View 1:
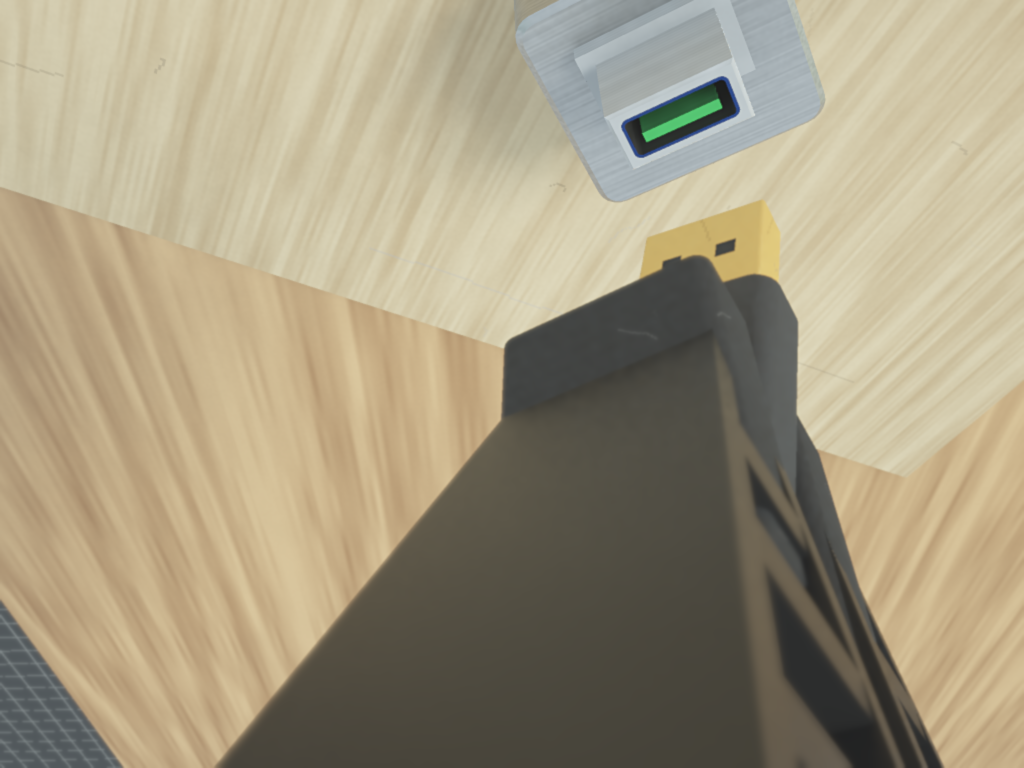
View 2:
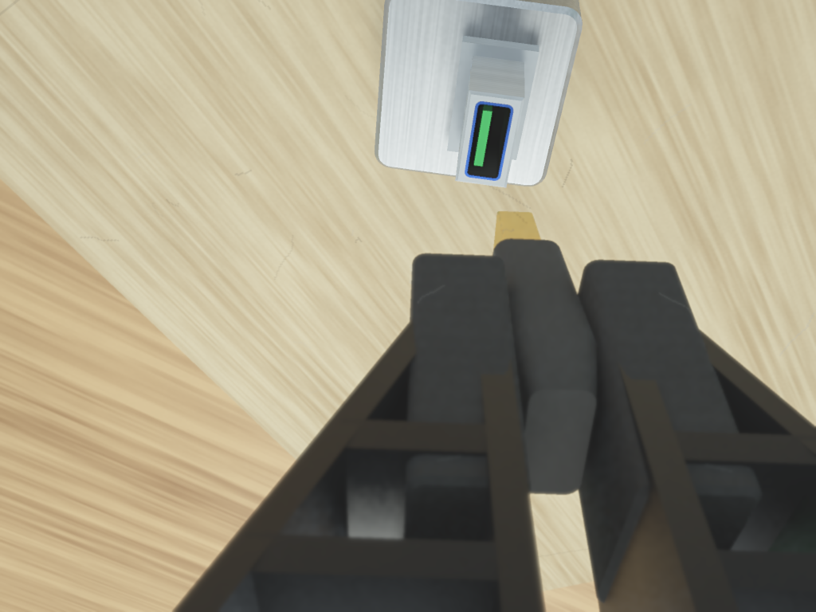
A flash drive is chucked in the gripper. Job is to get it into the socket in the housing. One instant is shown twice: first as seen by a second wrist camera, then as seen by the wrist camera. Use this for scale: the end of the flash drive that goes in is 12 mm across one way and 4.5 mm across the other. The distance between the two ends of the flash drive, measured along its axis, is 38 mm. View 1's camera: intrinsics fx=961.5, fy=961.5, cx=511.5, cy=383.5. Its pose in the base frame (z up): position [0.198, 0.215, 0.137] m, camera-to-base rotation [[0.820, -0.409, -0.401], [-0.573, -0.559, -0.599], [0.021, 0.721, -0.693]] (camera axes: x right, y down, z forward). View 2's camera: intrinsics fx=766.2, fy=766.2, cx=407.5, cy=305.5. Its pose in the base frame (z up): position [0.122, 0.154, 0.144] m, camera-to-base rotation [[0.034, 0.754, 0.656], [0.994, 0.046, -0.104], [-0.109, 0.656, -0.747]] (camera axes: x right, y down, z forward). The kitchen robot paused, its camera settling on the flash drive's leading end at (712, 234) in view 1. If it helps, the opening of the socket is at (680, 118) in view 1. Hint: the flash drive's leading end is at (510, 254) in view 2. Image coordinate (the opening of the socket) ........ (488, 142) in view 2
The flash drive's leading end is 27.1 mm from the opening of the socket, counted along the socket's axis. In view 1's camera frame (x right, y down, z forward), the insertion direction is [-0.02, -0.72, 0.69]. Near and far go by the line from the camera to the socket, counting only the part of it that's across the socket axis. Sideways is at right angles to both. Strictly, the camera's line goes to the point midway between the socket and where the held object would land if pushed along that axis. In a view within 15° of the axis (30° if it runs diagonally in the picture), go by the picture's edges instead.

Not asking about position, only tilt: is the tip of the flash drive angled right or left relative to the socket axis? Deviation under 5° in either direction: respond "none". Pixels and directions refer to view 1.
right

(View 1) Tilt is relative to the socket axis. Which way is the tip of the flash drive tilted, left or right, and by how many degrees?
Right, 13 degrees

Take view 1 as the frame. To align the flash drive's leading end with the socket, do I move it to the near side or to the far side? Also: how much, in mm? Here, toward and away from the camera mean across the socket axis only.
3.8 mm to the far side

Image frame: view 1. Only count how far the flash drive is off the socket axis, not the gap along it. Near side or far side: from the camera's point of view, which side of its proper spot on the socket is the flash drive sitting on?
Near side

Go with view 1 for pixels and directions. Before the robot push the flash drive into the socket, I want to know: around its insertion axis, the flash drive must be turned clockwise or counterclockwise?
Clockwise
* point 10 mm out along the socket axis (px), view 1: (693, 166)
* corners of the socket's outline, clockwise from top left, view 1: (622, 124), (724, 77), (738, 112), (639, 156)
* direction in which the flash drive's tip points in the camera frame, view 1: [0.21, -0.73, 0.65]
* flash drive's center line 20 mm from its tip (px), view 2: (529, 334)
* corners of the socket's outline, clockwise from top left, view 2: (478, 103), (511, 107), (497, 178), (466, 174)
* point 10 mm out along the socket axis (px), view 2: (486, 176)
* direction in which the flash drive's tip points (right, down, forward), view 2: [0.01, -0.49, 0.87]
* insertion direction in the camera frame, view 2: [0.11, -0.66, 0.75]
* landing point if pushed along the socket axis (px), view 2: (511, 148)
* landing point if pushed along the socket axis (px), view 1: (673, 90)

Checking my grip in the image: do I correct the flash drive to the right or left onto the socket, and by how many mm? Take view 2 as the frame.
Left, 3.6 mm

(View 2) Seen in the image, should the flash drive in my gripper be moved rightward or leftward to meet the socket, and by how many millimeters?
Leftward, 3.6 mm

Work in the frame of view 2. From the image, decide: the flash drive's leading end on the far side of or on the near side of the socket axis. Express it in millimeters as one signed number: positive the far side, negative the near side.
1.1

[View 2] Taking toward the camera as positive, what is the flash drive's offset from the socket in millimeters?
-1.1 mm
